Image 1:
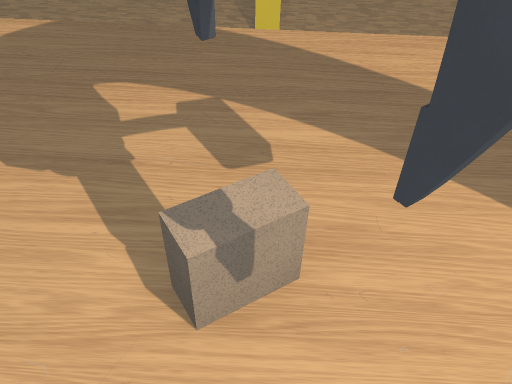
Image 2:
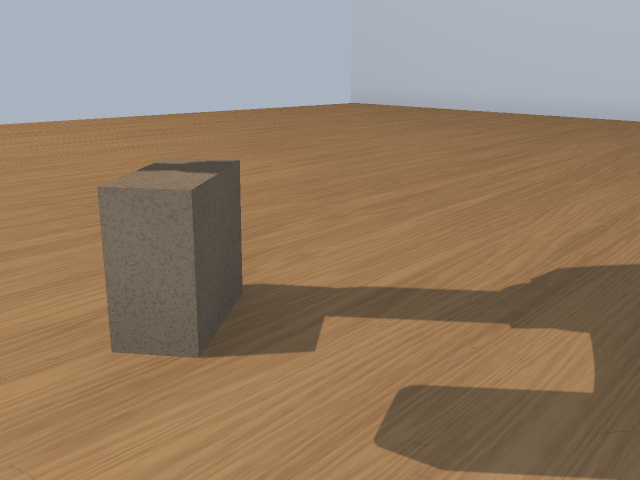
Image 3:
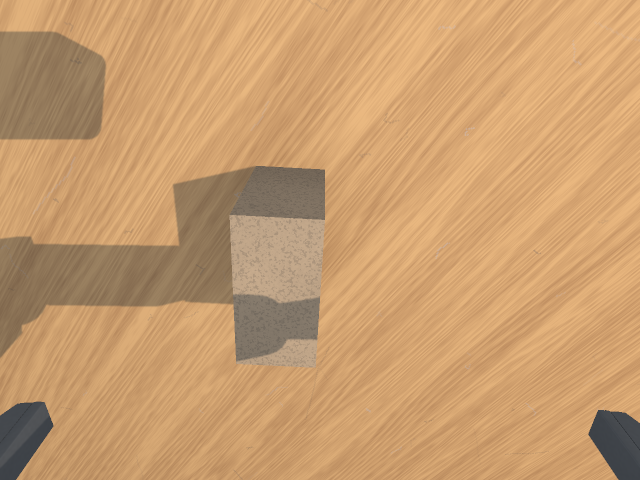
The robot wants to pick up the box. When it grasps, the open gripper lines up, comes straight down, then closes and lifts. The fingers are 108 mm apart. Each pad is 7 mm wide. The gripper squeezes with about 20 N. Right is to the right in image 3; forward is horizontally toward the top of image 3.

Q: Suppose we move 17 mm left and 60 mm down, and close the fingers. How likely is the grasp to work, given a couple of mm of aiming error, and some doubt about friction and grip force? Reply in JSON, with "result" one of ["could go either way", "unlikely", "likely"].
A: {"result": "could go either way"}
